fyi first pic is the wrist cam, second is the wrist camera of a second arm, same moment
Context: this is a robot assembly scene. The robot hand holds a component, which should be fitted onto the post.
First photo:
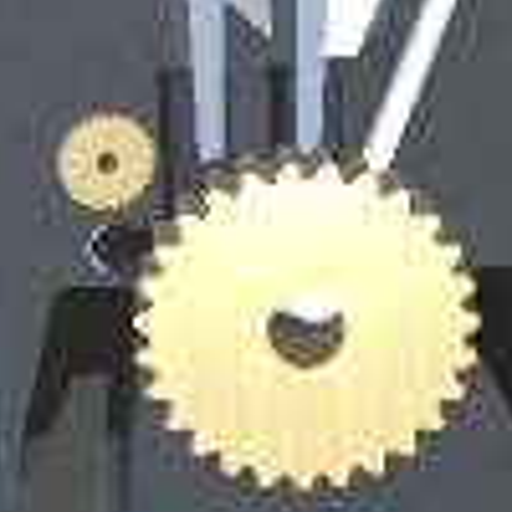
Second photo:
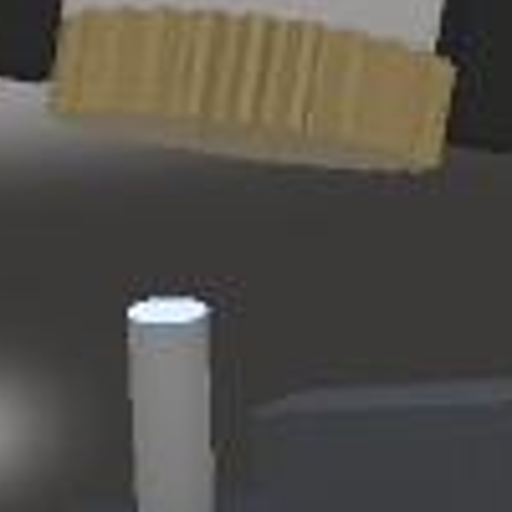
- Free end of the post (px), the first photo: (316, 289)
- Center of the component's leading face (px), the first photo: (298, 302)
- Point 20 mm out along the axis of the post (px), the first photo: (372, 301)
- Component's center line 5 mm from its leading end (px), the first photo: (303, 318)
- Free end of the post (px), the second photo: (166, 310)
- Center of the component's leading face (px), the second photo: (238, 141)
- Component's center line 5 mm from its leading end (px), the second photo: (246, 88)
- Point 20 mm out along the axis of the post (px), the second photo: (158, 108)
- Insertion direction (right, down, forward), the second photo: [0.08, 0.94, 0.34]
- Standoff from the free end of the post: 16 mm
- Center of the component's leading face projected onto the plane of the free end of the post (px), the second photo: (241, 305)
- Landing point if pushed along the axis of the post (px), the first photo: (259, 292)

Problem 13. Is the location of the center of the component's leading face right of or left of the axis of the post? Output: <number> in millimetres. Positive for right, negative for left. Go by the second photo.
7

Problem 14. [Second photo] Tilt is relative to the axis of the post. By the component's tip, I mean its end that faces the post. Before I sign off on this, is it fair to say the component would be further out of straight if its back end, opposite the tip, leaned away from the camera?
Yes

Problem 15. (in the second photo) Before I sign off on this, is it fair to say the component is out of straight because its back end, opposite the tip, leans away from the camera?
Yes

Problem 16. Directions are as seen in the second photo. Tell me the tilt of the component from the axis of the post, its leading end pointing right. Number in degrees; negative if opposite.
-11

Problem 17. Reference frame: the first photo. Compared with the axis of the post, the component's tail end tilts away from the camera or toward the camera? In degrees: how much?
8° toward

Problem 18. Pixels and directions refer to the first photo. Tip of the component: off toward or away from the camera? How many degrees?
Away, 8°
